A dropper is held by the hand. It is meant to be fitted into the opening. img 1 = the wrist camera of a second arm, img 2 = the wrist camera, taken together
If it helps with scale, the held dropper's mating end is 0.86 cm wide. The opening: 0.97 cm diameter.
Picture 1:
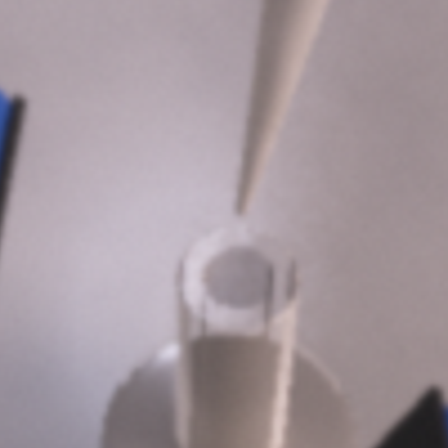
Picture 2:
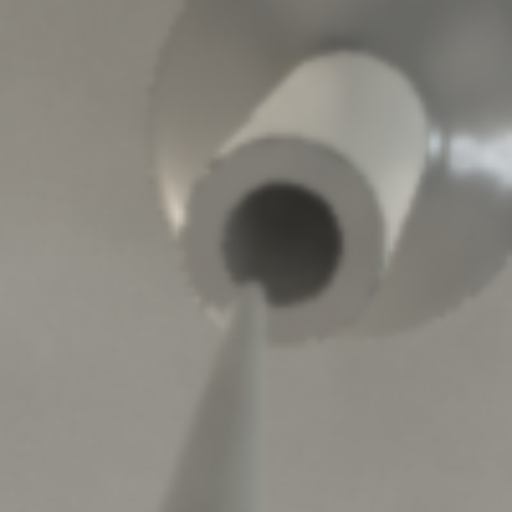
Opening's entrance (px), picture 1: [238, 277]
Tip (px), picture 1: [241, 211]
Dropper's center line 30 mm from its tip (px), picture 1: [279, 57]
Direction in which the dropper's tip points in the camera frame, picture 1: [-0.13, 0.53, 0.84]
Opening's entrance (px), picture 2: [281, 245]
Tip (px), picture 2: [251, 293]
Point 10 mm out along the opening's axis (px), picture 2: [266, 271]
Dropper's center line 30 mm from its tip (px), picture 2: [217, 479]
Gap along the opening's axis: 18.3 mm
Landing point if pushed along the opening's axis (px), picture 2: [281, 244]
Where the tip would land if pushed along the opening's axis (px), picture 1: [237, 277]
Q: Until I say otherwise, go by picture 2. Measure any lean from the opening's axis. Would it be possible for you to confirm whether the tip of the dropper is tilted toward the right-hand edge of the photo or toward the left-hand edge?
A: It is tilted toward the left-hand edge.
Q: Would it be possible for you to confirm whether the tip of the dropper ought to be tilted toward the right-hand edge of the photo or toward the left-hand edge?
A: It ought to be tilted toward the right-hand edge.
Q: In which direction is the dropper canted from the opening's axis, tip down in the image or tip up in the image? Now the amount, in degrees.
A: Up, 10 degrees
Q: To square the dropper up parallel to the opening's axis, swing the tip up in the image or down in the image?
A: Down
